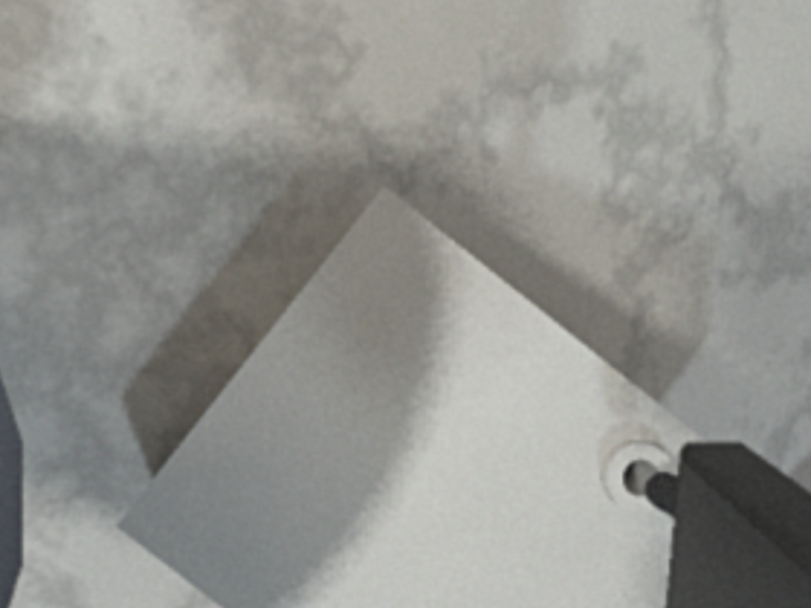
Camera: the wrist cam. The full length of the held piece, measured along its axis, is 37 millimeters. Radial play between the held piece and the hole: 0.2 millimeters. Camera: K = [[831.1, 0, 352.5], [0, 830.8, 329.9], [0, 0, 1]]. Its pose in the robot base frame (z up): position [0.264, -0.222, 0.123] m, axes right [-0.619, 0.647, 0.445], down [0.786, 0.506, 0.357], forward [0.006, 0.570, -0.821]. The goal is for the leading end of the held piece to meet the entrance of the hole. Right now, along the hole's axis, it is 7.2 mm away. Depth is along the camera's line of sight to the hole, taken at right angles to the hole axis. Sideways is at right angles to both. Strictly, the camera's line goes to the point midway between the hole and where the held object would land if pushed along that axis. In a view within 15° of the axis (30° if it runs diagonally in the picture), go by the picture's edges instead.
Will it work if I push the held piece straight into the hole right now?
Yes. It's lined up and straight, so slide it straight in.

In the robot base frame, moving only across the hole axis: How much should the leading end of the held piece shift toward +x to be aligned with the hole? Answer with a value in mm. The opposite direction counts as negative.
0.0

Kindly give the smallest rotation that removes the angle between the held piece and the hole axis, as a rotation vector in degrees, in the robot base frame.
[0, 0, 0]

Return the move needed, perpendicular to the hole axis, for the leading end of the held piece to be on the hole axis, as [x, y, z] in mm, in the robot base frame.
[0.0, -0.1, -0.1]

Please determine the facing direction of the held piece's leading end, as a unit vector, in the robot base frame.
[0.00, 0.54, -0.84]

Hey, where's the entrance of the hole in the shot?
[641, 478]

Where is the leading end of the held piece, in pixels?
[661, 489]

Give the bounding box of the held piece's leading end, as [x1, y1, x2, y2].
[643, 471, 680, 507]

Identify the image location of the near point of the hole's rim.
[624, 469]

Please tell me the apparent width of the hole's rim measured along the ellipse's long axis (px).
38

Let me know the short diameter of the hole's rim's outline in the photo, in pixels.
37

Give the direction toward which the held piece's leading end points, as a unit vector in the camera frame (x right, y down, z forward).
[-0.02, -0.02, 1.00]

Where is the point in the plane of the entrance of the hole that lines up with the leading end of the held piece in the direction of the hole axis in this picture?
[641, 478]

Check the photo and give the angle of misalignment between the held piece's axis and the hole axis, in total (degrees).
0
